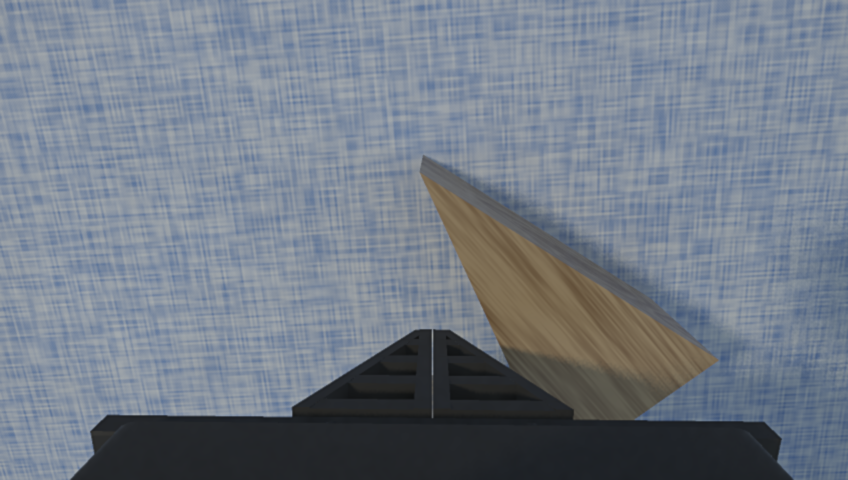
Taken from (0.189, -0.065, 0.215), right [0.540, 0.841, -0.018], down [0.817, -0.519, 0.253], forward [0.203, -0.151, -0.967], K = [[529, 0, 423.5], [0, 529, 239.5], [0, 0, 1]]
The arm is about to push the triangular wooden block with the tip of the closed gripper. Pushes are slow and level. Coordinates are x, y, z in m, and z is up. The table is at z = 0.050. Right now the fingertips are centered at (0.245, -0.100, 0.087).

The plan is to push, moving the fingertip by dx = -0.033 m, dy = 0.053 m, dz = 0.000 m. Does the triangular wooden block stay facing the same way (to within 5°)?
No
